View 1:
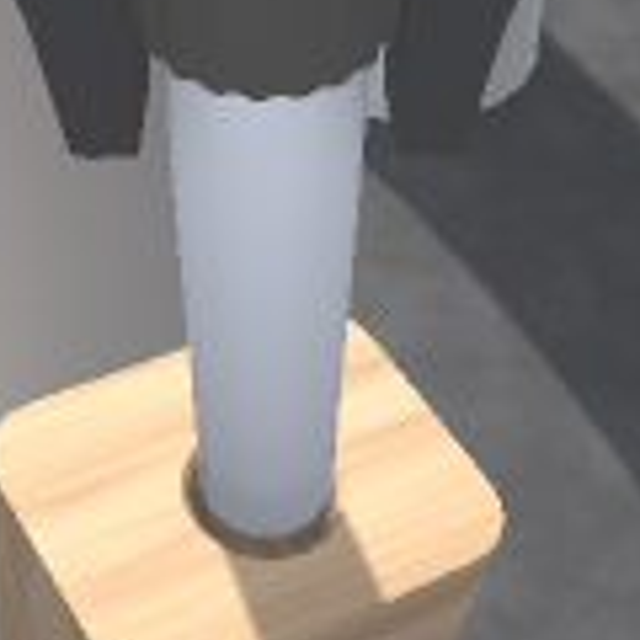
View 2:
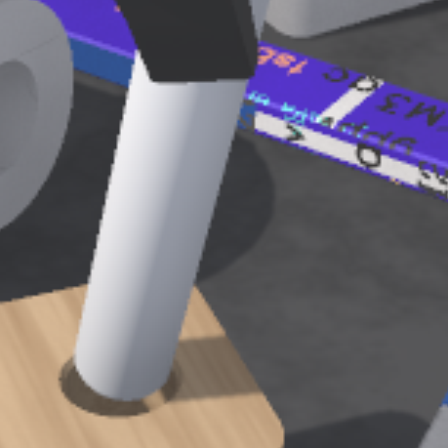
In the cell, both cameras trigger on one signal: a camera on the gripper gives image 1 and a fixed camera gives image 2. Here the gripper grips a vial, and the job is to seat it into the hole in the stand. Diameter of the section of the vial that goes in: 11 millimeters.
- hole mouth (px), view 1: (263,490)
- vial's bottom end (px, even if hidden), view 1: (266,480)
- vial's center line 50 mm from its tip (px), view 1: (266,95)
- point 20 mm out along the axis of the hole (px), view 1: (297,328)
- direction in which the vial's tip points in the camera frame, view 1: [0.00, 0.45, 0.89]
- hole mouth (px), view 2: (121,377)
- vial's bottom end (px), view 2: (121,367)
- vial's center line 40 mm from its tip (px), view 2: (185,96)
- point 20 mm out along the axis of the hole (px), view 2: (114,231)
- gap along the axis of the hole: 1.4 mm
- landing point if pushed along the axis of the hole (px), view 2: (121,377)
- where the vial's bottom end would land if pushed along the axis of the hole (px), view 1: (264,491)
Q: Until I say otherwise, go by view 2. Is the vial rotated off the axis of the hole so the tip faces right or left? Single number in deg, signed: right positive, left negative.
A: -11
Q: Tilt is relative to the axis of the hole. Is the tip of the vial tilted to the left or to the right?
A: The tip is tilted to the left.
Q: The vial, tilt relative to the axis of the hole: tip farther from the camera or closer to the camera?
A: farther
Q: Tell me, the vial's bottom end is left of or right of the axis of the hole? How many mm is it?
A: 0.0 mm
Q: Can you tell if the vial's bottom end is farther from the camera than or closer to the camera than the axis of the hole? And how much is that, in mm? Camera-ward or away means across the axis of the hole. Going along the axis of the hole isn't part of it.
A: farther, 0.1 mm
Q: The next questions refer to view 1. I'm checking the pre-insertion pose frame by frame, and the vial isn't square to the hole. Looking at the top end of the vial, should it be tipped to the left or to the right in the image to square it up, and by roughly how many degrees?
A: To the right, about 5°
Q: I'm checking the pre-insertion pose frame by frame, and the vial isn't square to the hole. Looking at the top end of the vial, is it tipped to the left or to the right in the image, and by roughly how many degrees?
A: To the left, about 5°
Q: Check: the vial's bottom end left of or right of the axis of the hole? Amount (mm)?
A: right, 0.1 mm
